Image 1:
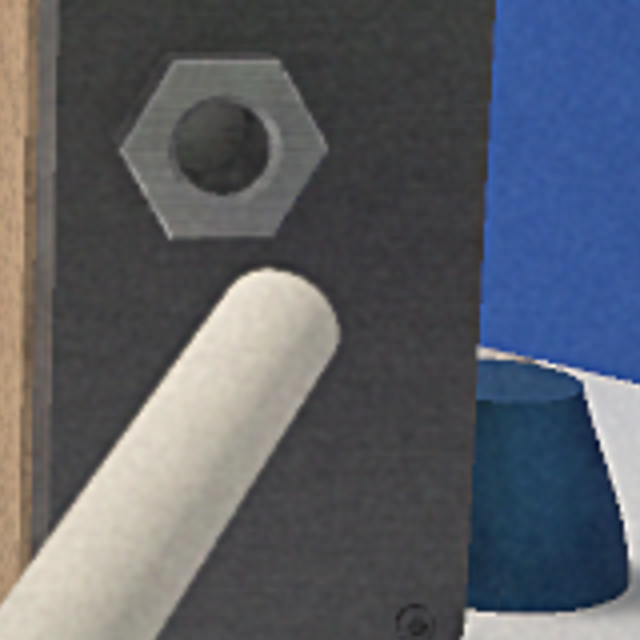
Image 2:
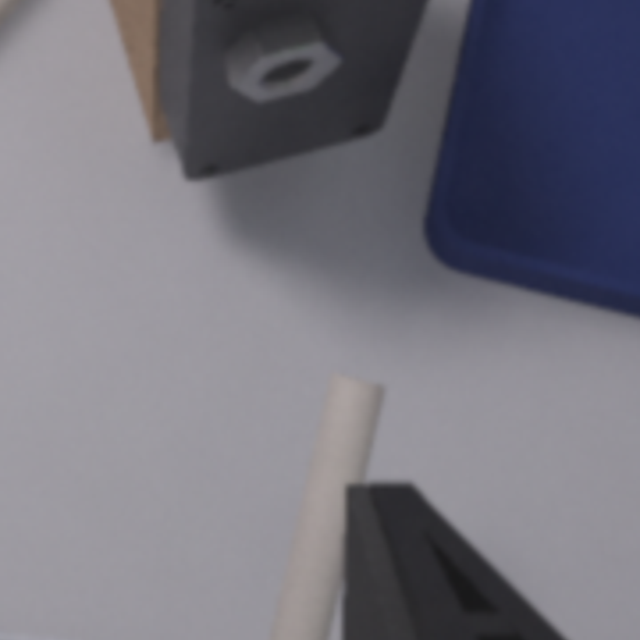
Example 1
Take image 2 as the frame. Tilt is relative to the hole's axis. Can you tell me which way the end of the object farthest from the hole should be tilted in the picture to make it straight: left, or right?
Right
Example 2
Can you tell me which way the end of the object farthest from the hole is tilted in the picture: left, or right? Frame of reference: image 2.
Left
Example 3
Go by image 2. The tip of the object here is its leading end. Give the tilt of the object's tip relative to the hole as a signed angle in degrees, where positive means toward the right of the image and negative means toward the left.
+32°
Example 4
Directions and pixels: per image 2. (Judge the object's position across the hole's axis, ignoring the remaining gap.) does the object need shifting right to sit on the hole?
yes
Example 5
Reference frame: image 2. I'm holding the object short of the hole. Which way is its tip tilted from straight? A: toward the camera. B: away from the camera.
A
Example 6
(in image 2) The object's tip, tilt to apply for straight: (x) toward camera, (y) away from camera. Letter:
y
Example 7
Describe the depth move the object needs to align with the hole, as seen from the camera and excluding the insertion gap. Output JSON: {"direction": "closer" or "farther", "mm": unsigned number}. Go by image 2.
{"direction": "closer", "mm": 2.7}
